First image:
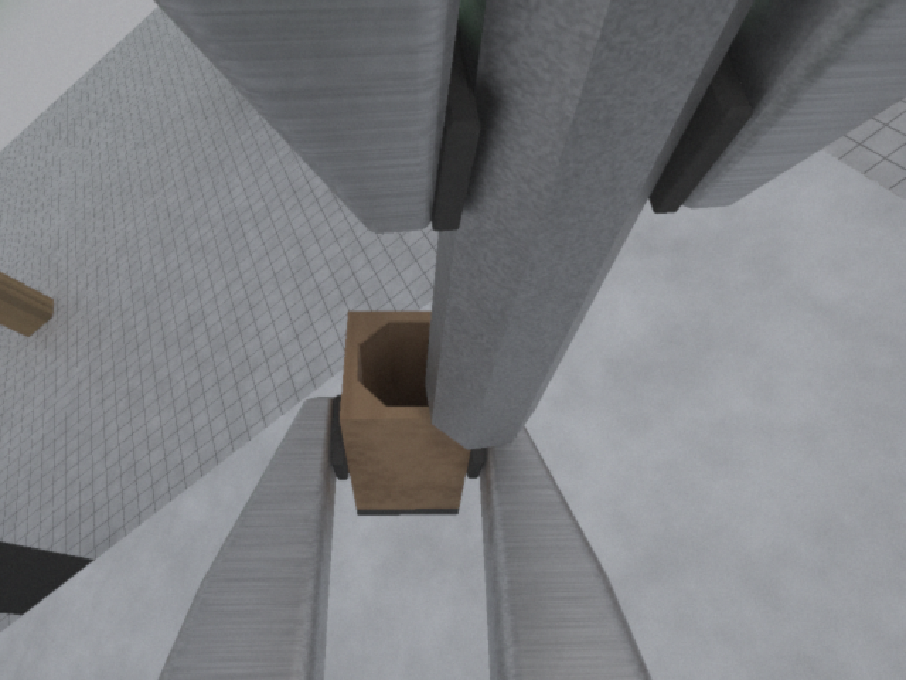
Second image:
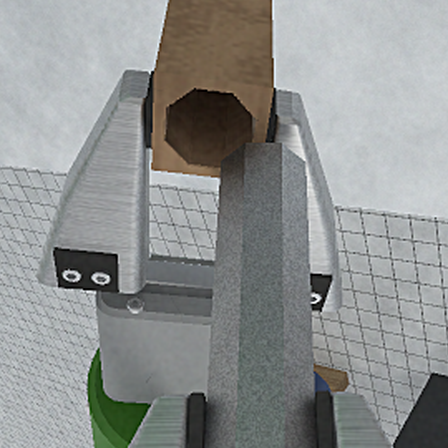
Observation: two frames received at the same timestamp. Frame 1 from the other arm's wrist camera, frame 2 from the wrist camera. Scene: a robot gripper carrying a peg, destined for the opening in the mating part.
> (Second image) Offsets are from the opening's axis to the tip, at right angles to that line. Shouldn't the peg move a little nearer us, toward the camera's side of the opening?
Yes
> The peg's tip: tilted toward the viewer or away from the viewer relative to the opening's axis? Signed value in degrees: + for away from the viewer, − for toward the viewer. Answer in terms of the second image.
-8
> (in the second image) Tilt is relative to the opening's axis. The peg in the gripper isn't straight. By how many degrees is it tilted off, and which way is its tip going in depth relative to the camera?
8°, tip toward the camera
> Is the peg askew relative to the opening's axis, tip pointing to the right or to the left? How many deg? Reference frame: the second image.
0 deg
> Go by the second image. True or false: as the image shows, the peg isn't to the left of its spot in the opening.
True
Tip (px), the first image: [479, 396]
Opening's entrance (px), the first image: [408, 361]
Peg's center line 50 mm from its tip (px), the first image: [532, 221]
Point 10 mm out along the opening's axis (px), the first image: [408, 330]
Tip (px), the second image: [263, 174]
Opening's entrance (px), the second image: [209, 130]
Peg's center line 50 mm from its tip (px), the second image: [261, 368]
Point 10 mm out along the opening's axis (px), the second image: [207, 158]
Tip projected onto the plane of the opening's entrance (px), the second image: [263, 170]
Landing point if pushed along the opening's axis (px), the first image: [478, 400]
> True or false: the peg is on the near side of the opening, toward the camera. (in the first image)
True
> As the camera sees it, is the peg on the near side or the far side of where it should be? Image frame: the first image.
the near side
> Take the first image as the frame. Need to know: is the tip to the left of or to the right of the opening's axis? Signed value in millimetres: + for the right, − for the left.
+13.6
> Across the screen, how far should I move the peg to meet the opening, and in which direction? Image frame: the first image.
13.6 mm to the left
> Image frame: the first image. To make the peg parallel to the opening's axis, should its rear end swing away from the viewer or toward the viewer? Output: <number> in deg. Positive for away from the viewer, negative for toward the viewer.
+8
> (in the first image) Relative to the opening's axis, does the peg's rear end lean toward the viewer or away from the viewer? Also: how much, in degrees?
Toward, 8 deg
